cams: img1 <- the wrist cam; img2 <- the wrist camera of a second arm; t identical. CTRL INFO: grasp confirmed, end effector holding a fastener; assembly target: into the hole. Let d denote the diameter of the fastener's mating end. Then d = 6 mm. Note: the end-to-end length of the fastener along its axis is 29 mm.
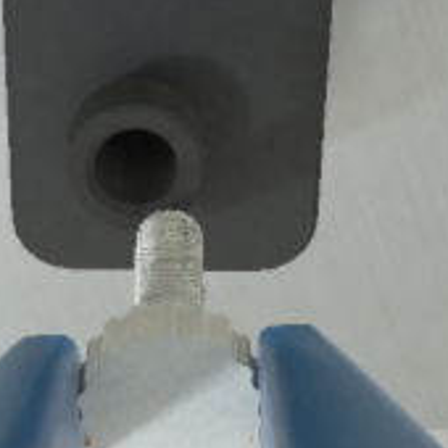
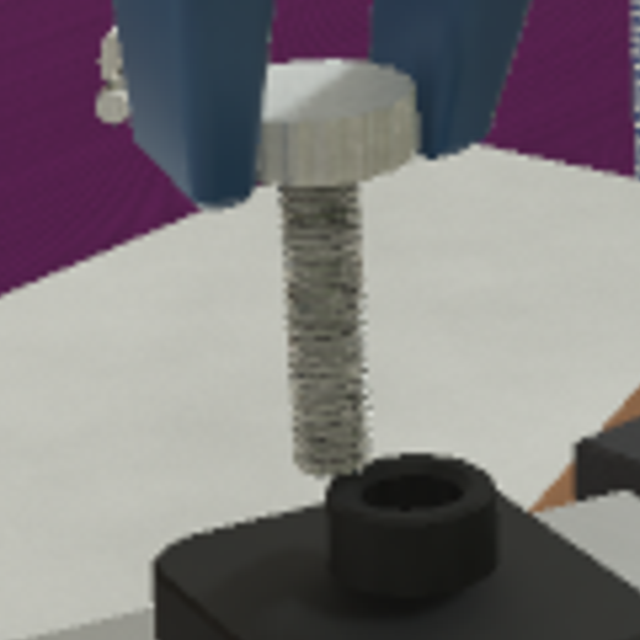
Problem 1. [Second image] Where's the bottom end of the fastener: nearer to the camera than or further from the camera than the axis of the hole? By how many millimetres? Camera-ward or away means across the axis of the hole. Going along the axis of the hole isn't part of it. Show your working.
The second image: leading end at [333, 462], hole at [410, 485]
The first image: leading end at [169, 237], hole at [136, 171]
Let g be the gap along the axis, d the offset away from the second image's camera, and s the offset to the right in the second image
s ≈ -5.5 mm
In the second image it looks 1.9 mm out along the axis: 0.92 g + 0.4 d = 1.9
In the first image it looks 5.8 mm out along the axis: 0.43 g + 0.82 d - 0.37 s = 5.8
Solving: g = 0.1 mm, d = 4.5 mm
=> 4.5 mm further
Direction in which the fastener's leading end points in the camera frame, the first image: [0.00, -0.58, 0.82]
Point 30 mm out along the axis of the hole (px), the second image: [392, 88]
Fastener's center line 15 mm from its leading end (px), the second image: [323, 270]
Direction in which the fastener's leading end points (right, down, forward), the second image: [0.07, 0.93, 0.37]
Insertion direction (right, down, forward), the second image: [0.07, 0.93, 0.37]
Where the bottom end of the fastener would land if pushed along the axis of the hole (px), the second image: [333, 464]
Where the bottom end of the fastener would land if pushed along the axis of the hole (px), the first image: [169, 237]
